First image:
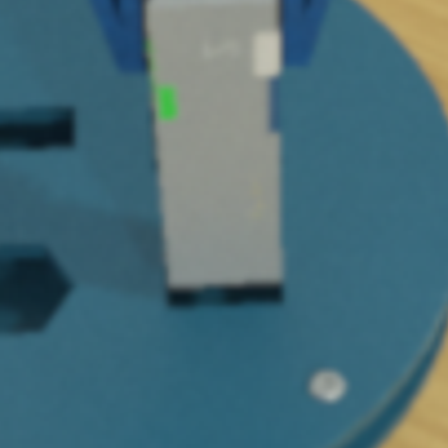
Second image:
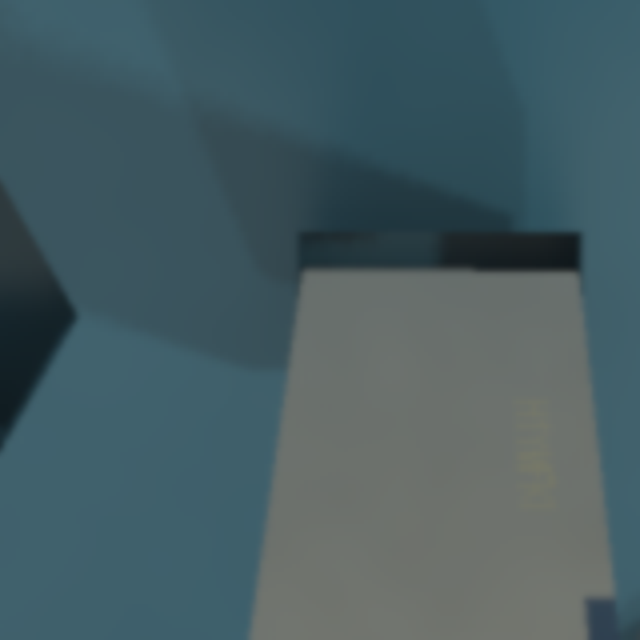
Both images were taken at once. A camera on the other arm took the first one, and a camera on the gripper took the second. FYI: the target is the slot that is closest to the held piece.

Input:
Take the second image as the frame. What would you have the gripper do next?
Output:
It's lined up and straight, so slide it straight in.
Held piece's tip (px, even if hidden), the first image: (223, 262)
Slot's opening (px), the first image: (224, 278)
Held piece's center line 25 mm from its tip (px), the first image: (219, 162)
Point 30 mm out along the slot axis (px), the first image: (220, 159)
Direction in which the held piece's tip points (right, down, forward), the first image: [0.00, 0.61, 0.79]
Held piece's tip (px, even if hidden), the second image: (440, 342)
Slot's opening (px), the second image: (440, 316)
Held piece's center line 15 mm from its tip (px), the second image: (438, 464)
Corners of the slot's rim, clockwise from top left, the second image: (298, 231), (582, 231), (582, 401), (298, 401)
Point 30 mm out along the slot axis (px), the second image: (442, 577)
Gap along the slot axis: 3.9 mm
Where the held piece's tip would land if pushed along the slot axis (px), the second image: (440, 313)
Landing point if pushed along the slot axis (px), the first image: (224, 277)
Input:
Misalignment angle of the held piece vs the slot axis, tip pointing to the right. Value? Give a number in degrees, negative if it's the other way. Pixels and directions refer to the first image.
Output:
1
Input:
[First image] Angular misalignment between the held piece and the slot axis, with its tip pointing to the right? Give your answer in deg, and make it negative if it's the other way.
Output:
1
